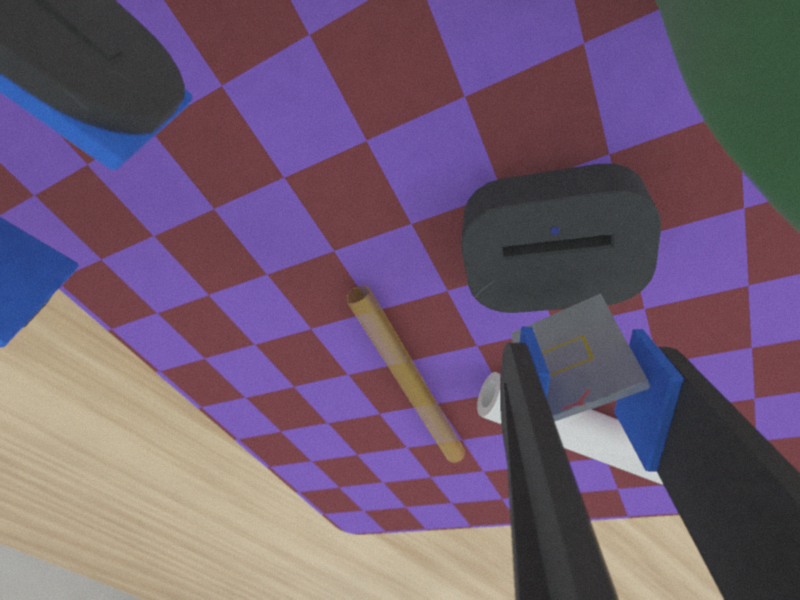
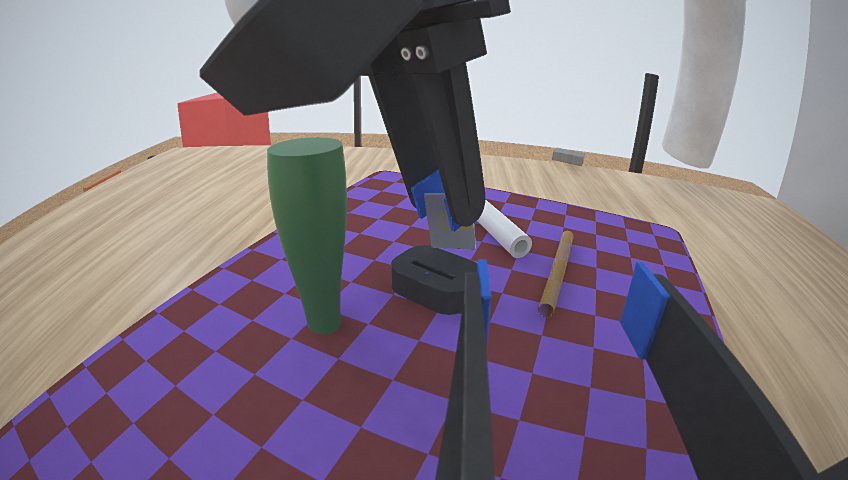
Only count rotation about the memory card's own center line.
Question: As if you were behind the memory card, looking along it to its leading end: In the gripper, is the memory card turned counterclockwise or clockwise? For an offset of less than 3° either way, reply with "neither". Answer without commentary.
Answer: Counterclockwise
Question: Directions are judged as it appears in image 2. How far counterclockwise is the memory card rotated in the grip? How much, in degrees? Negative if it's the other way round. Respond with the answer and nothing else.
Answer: 32
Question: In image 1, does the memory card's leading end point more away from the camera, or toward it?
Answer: Away
